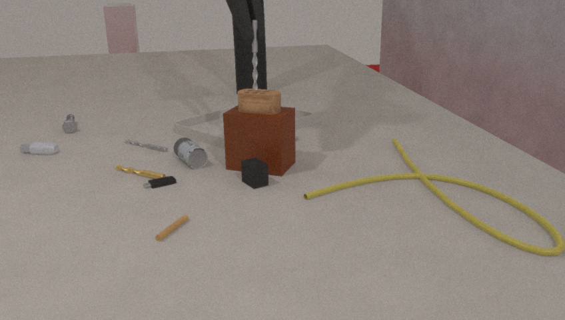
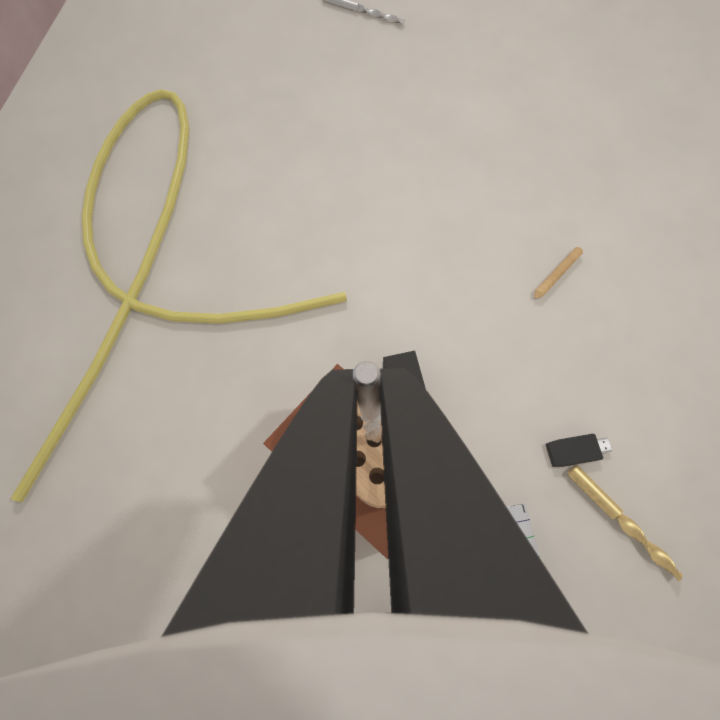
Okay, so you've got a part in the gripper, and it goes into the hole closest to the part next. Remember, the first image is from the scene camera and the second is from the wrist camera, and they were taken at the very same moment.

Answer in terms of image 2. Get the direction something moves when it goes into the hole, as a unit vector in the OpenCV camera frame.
[0.02, 0.34, 0.94]
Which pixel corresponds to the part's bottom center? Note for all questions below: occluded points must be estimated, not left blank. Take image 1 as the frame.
(255, 89)
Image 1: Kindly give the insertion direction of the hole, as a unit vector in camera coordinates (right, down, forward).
[0.01, 0.94, 0.34]
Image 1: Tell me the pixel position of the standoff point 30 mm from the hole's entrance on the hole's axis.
(253, 66)
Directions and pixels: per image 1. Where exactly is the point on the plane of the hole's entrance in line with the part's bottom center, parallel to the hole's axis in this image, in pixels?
(255, 92)
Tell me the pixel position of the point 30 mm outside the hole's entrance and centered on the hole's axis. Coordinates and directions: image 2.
(374, 422)
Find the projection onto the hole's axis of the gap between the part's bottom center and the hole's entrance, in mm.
3.8 mm
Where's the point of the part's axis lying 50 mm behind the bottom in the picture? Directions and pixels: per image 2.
(369, 403)
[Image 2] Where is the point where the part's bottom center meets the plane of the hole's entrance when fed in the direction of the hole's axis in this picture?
(373, 438)
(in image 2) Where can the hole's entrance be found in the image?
(374, 439)
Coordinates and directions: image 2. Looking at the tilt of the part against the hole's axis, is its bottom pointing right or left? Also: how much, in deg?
right, 1°
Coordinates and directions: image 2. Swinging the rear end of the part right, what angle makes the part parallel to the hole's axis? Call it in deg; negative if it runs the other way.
1
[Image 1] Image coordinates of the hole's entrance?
(254, 92)
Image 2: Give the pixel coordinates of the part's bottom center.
(373, 436)
